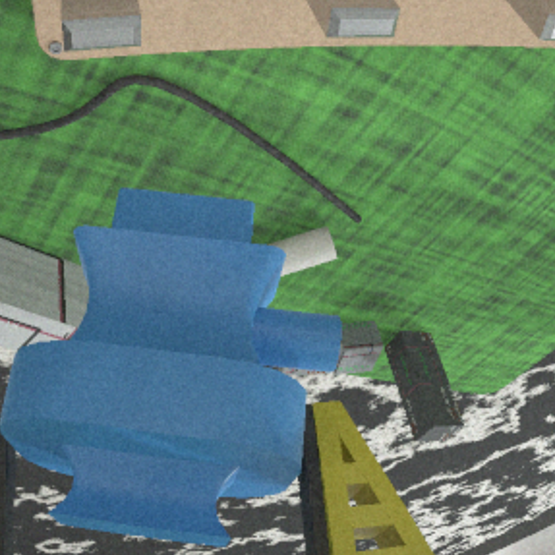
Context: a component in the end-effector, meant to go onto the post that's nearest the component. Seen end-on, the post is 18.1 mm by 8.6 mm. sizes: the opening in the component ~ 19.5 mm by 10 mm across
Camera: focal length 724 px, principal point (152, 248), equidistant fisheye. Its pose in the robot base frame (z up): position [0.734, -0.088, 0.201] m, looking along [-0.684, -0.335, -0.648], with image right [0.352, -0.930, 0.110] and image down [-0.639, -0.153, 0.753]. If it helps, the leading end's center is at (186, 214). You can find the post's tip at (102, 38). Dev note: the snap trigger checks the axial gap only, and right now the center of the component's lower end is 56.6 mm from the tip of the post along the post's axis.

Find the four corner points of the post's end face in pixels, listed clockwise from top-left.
(70, 32), (133, 27), (133, 44), (72, 48)

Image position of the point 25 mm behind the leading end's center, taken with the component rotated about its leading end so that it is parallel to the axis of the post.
(209, 334)

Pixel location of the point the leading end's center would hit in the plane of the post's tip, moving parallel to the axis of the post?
(150, 36)

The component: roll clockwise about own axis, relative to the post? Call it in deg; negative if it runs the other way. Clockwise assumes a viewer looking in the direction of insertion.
-1

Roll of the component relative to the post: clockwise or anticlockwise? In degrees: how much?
1 degree anticlockwise

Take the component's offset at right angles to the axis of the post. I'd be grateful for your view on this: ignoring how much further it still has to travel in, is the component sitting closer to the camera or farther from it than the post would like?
farther

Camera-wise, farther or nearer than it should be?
Farther

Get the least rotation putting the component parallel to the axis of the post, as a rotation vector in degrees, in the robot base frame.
[9, 16, 0]

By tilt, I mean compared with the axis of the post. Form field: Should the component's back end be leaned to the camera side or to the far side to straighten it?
The back end should be leaned 11° to the camera side.

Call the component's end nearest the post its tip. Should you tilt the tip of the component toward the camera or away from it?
away

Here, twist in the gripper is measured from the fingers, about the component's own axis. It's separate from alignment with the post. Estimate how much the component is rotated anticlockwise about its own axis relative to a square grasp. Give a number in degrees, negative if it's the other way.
1

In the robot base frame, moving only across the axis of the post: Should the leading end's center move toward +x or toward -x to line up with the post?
-x

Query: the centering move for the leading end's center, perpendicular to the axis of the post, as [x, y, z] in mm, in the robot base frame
[-3.5, 10.5, 0.0]

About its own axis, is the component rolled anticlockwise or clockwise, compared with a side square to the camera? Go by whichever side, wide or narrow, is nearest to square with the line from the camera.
Anticlockwise

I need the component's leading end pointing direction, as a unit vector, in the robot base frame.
[0.28, -0.16, -0.95]
